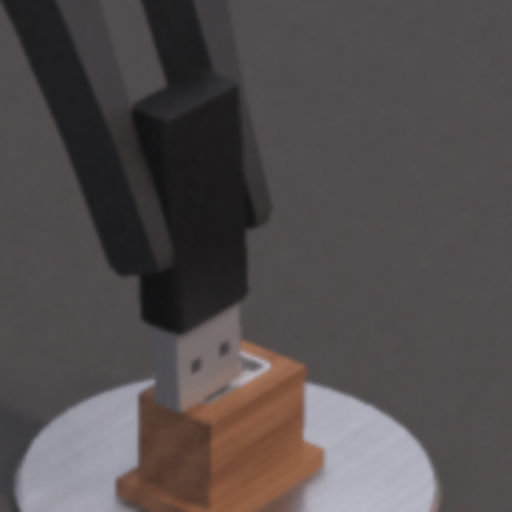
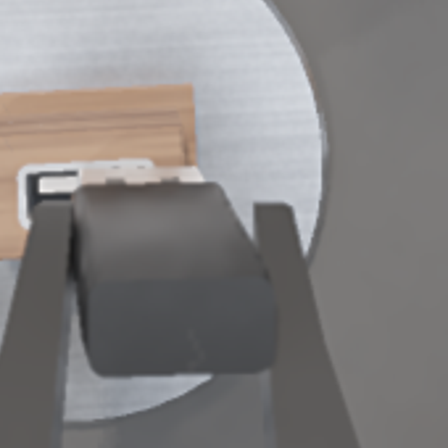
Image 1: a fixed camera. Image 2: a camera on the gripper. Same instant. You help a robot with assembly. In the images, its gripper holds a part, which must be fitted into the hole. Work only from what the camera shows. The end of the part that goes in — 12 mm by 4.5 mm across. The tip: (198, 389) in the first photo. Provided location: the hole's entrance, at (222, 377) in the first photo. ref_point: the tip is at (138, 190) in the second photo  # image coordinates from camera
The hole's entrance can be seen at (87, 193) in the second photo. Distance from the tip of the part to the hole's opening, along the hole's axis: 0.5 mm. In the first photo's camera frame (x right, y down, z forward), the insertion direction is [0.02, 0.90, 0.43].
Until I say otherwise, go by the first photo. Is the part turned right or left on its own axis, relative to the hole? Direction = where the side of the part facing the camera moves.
left
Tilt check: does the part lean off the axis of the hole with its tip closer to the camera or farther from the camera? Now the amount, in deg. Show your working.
If it were straight, the part would be seen about 60° from end-on
It's seen about 59° from end-on
Its back end leans 60 - 59 = 1° closer to the camera, so its tip points farther from the camera
Final answer: 1° farther
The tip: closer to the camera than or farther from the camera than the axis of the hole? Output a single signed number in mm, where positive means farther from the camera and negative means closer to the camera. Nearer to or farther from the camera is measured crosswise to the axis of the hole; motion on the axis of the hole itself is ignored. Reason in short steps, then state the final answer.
Tip at (198, 389), hole at (222, 377)
Gap along the axis ≈ 0.5 mm
Pushed straight in, it lands at (198, 393)
Its miss has a component of 15.8 px closer to the camera
Scale that way ≈ 3.89 px/mm
Offset = 15.8 / 3.89 = 4.1 mm
Final answer: -4.1
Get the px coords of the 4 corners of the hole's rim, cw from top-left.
(177, 389), (237, 353), (266, 365), (206, 401)
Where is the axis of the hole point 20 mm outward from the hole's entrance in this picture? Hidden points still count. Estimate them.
(224, 240)
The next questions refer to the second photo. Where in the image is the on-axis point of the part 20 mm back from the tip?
(155, 244)
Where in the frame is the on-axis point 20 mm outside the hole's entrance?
(86, 243)
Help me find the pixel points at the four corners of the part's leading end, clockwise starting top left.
(78, 168), (197, 166), (197, 211), (77, 214)
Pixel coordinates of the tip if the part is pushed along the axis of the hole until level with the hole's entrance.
(138, 189)
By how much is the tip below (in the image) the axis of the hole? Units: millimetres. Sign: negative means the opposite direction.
-0.4
